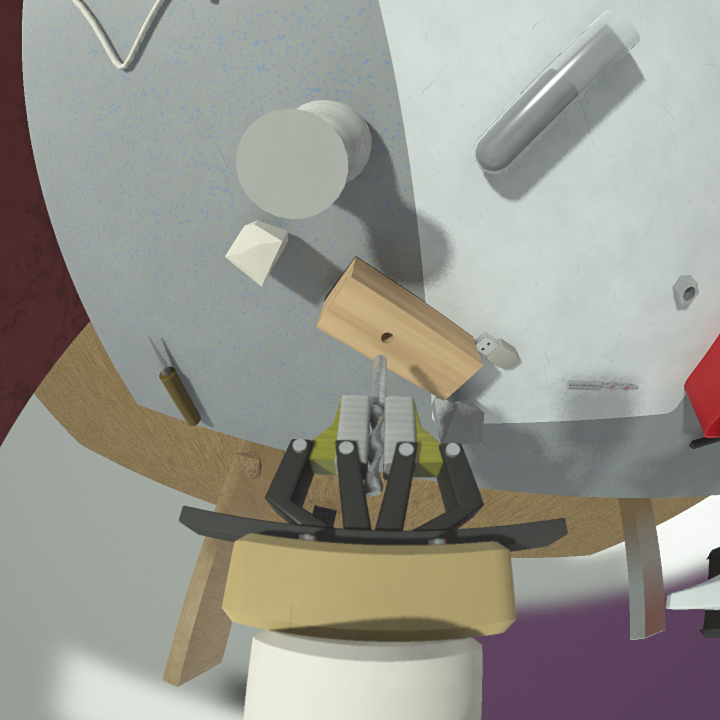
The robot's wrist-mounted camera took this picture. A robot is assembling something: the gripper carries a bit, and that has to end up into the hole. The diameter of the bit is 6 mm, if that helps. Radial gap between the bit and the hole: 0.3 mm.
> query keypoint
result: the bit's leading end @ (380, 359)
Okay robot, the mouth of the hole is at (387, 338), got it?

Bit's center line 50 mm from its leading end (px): (375, 452)
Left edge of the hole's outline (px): (380, 338)
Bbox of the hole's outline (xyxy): [380, 332, 394, 343]
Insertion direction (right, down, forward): [0.06, -0.60, 0.80]
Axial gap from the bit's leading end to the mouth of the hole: 20.9 mm
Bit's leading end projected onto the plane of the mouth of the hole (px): (380, 334)
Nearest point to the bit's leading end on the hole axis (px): (387, 363)
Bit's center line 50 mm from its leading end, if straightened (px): (378, 449)

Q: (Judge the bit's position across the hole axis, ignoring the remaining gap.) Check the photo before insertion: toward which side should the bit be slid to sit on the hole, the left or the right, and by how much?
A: The right, 3.3 mm

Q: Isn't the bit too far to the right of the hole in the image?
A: No

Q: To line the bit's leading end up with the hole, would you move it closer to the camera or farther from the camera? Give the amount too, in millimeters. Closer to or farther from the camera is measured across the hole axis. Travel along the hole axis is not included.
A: Farther, 2.4 mm

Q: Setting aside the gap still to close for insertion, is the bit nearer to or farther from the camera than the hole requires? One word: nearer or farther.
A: nearer

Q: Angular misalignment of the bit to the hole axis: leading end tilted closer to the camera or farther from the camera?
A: Closer

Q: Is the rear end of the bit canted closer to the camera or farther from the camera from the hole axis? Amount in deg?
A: Farther, 2.1 deg
